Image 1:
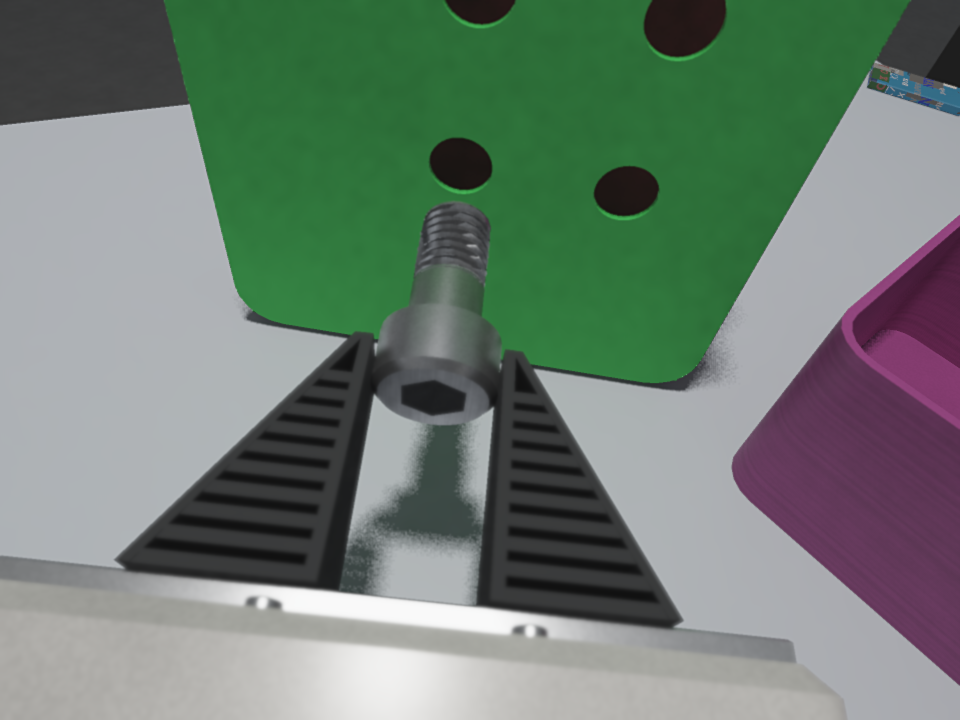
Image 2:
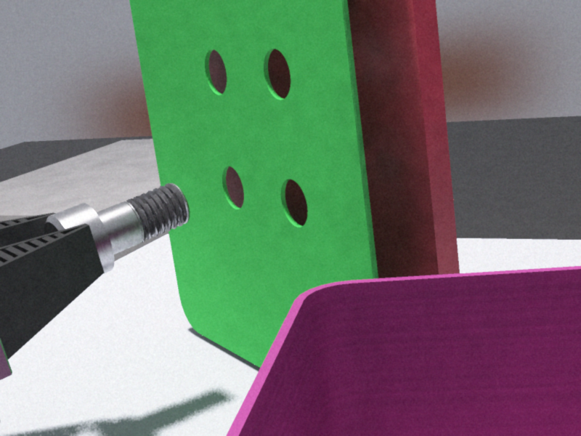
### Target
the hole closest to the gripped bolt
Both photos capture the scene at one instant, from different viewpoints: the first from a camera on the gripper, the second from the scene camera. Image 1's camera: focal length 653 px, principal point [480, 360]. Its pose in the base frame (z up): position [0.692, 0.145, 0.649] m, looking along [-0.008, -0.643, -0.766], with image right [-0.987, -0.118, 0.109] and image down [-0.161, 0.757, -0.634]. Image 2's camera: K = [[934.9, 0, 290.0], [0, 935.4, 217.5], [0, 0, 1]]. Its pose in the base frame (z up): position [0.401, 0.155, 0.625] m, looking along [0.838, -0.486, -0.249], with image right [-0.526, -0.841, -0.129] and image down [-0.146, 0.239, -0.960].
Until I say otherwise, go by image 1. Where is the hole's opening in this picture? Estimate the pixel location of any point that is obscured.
[460, 166]

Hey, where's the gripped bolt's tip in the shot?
[457, 224]

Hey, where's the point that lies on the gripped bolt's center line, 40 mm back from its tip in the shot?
[437, 370]

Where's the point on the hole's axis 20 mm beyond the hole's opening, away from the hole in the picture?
[448, 214]

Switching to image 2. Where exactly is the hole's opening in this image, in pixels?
[232, 187]

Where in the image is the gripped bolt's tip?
[178, 202]

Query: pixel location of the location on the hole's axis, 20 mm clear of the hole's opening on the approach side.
[184, 200]

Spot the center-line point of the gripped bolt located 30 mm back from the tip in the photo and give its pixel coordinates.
[103, 234]

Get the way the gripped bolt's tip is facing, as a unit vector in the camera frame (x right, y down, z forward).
[0.79, -0.36, 0.49]

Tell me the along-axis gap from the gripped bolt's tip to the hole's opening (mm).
23.3 mm

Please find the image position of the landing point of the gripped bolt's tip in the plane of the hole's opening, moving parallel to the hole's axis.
[235, 188]

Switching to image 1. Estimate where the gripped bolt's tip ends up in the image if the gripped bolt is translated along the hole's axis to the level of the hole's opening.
[470, 167]

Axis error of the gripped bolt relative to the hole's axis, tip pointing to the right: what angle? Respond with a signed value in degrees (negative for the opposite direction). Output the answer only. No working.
-4

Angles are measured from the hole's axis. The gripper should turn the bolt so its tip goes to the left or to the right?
So the tip goes to the right.

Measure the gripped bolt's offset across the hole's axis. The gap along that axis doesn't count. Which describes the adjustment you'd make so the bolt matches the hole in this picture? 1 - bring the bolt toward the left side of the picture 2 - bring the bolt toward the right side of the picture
1

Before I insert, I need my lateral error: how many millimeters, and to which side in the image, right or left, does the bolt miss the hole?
2.4 mm, right

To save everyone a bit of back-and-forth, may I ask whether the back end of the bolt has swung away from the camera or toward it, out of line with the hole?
Away

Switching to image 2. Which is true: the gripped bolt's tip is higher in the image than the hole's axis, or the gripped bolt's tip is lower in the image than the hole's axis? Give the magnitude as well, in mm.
Lower, 0.4 mm
